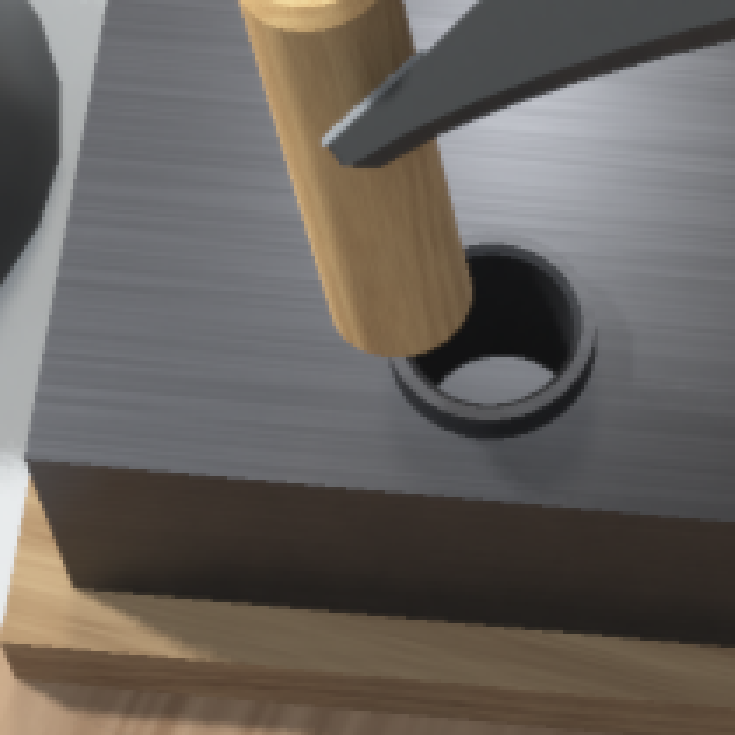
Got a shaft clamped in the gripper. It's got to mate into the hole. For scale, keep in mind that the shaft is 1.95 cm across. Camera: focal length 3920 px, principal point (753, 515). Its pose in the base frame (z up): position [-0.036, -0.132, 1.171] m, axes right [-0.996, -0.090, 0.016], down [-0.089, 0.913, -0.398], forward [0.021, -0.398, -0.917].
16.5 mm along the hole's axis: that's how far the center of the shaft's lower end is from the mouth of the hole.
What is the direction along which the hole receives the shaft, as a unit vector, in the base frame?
[0.00, 0.00, -1.00]
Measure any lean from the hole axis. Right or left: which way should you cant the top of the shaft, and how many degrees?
Right, 4.0 degrees
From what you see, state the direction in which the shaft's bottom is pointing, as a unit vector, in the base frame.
[-0.10, 0.13, -0.99]
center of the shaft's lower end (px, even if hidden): (403, 305)
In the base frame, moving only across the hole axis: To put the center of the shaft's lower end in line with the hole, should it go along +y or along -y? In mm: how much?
-y, 6.3 mm
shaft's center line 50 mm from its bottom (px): (343, 81)
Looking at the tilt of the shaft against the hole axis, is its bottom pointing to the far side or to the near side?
near side
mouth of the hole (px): (490, 324)
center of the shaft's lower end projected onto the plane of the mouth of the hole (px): (411, 358)
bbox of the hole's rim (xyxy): [407, 250, 573, 399]
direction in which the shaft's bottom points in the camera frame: [0.07, 0.52, 0.85]
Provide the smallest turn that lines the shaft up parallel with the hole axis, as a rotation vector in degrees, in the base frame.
[-7, -6, 0]
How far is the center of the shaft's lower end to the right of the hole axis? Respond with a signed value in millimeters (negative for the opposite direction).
-11.7
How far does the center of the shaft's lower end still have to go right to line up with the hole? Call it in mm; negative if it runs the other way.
11.7
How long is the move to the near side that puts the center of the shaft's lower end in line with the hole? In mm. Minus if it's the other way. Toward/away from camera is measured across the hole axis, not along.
-3.7
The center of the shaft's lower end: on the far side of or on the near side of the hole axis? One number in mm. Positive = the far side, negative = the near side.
-3.7
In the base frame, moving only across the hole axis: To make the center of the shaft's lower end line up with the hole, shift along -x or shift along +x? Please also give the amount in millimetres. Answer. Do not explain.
-x, 10.5 mm
